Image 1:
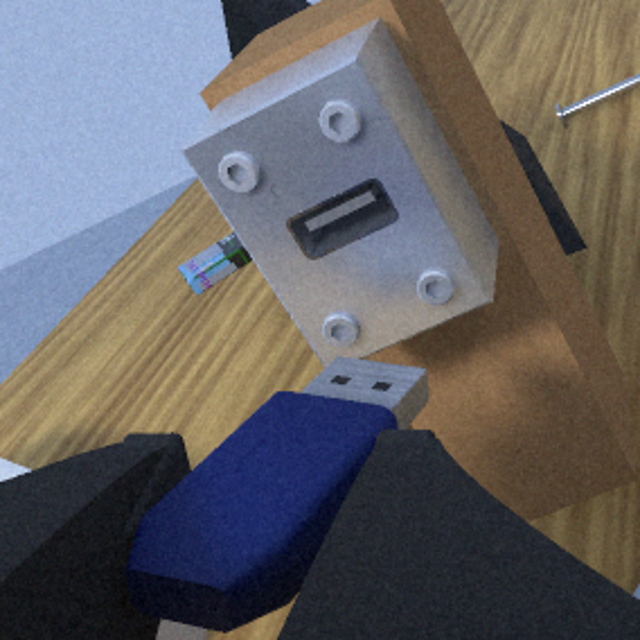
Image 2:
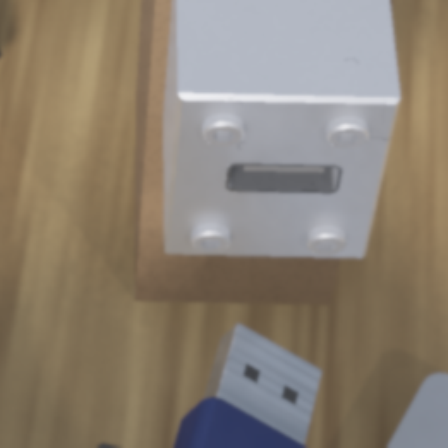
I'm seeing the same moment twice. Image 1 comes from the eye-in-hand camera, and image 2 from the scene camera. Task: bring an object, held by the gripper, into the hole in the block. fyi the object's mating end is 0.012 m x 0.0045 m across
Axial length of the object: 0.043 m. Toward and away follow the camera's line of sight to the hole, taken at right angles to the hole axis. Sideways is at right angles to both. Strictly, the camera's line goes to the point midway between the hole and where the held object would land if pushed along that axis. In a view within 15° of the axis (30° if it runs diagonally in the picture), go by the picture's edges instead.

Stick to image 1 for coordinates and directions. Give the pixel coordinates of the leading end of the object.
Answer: (383, 377)

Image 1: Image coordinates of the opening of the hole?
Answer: (342, 220)

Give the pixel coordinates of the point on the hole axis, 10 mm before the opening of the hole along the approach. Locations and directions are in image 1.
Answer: (328, 251)

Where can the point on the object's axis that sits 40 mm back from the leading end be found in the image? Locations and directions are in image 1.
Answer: (198, 578)

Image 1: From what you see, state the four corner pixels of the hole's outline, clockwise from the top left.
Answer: (288, 222), (375, 180), (397, 217), (310, 258)

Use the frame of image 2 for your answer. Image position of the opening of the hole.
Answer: (283, 178)

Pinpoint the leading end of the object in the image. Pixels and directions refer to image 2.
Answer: (271, 353)

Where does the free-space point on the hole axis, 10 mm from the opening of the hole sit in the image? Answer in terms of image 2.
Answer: (288, 251)

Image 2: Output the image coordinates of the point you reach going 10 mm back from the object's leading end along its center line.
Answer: (253, 422)

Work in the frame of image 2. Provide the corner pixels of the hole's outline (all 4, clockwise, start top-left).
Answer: (231, 164), (339, 167), (334, 191), (228, 189)

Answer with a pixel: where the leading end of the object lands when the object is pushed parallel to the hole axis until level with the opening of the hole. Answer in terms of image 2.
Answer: (266, 246)

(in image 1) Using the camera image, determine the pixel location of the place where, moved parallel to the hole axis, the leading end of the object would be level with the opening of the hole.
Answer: (397, 323)

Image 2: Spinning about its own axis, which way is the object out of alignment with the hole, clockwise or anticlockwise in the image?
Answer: It's out clockwise.

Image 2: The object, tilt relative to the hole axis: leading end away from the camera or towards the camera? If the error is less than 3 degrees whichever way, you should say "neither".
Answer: Away

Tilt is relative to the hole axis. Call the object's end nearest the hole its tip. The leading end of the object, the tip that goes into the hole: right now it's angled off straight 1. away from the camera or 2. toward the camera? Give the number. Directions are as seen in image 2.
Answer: 1

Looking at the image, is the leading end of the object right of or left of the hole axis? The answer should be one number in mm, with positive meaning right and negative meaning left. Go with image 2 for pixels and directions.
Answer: -2.6

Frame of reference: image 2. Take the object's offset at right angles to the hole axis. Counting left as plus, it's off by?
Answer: 2.6 mm

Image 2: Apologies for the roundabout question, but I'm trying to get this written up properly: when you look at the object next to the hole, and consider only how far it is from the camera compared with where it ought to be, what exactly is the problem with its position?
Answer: It's too far from the camera

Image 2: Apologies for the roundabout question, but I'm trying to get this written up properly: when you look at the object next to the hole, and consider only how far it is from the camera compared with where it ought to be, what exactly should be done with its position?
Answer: Move it closer to the camera

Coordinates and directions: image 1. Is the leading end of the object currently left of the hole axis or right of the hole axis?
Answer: Right

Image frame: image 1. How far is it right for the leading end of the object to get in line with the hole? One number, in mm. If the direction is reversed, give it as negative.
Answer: -10.8

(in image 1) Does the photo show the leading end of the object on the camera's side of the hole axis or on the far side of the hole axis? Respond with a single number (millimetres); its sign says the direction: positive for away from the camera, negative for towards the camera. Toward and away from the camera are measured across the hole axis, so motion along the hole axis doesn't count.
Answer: 11.1

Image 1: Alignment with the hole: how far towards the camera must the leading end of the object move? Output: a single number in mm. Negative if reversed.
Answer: 11.1

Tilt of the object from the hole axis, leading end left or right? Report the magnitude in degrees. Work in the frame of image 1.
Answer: Right, 16 degrees
